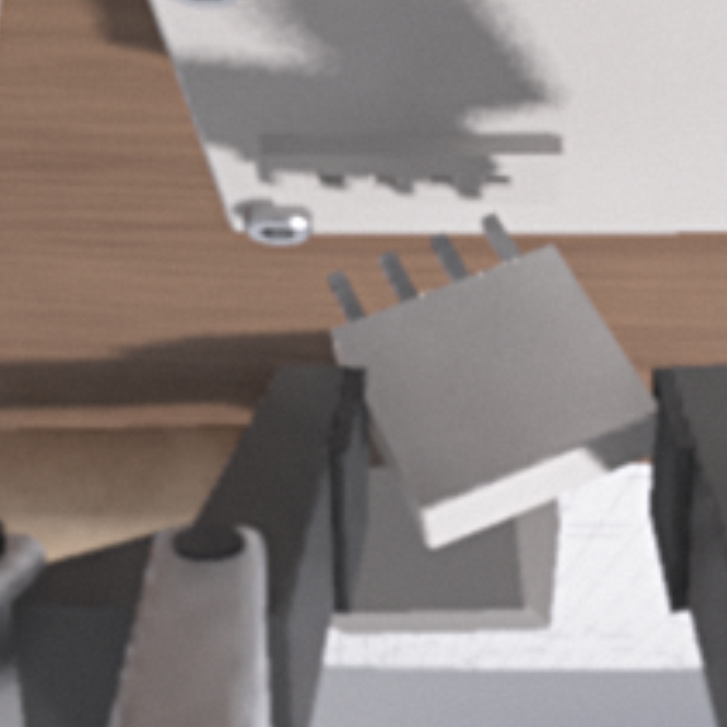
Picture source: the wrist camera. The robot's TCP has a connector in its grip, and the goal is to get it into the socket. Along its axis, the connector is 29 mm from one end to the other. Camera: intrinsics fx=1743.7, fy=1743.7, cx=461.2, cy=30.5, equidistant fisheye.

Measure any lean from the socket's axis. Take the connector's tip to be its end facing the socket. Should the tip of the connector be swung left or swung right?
It should be swung right.
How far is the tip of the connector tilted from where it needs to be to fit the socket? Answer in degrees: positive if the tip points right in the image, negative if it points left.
-23°
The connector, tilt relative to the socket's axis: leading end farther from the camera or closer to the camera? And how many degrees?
Farther, 24 degrees
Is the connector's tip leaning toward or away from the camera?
It's leaning away from the camera.
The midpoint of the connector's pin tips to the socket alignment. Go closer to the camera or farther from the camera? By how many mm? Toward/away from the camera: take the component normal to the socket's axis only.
Closer, 3.9 mm
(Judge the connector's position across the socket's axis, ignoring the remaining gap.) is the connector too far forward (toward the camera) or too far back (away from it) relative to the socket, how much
too far back, 3.9 mm
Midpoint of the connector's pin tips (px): (412, 248)
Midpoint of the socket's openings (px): (413, 181)
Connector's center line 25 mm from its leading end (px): (526, 447)
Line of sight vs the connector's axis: 50 degrees
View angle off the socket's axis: 67 degrees
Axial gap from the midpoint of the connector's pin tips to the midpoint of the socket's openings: 5.1 mm
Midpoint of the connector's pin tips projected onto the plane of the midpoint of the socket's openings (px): (413, 197)
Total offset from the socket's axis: 3.9 mm
